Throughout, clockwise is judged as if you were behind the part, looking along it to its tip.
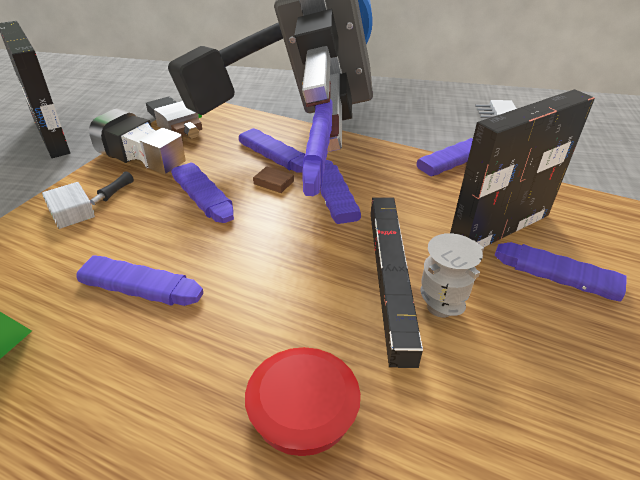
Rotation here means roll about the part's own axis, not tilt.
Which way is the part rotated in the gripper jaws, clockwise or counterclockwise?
counterclockwise
